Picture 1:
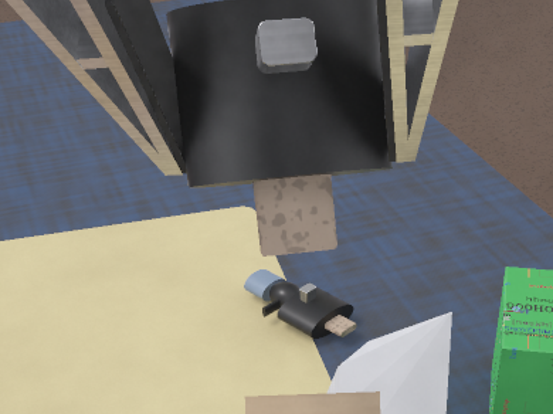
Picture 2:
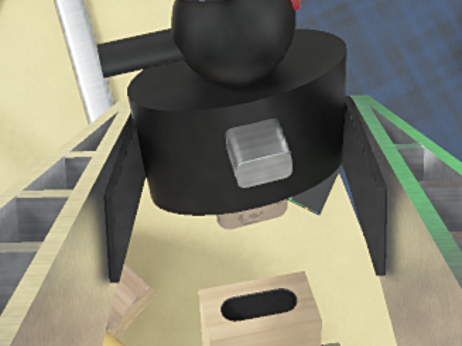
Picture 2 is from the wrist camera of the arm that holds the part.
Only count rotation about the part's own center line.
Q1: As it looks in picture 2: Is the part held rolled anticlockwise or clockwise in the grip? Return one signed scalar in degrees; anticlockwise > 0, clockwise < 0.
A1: +13

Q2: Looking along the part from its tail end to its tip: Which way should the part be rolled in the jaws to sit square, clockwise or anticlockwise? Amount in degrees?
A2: 13° clockwise
